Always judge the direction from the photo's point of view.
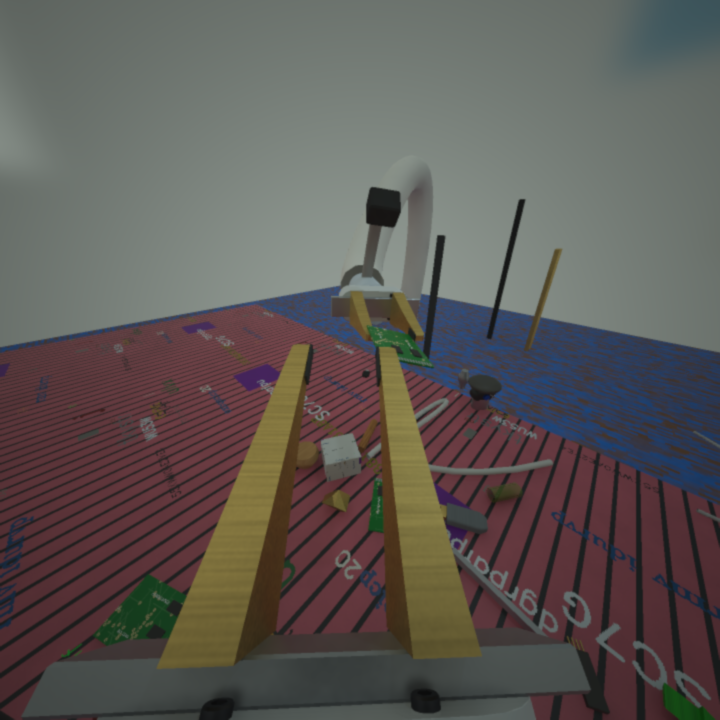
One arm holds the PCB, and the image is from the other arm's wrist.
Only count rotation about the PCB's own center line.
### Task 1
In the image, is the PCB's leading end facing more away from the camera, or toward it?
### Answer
Toward
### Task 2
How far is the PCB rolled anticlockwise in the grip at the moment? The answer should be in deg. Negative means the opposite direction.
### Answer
-12
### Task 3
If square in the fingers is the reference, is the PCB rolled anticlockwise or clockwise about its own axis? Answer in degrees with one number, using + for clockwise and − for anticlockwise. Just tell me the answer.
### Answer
12
